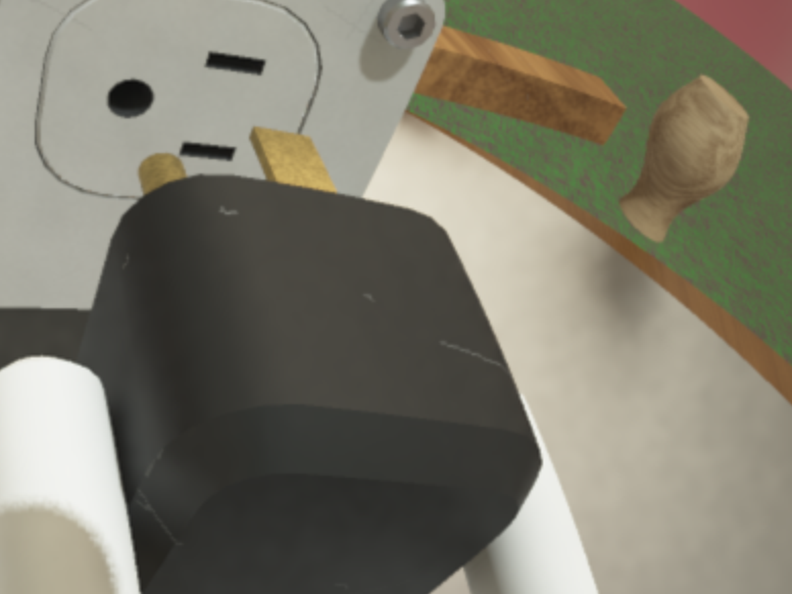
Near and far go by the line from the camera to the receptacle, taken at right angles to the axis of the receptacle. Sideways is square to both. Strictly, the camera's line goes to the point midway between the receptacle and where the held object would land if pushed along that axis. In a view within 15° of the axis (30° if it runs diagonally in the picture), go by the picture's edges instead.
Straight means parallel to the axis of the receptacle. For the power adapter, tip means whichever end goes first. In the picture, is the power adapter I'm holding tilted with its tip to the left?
No
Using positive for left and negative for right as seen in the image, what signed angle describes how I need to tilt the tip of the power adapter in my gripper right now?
3°
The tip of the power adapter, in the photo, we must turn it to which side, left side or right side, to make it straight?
left
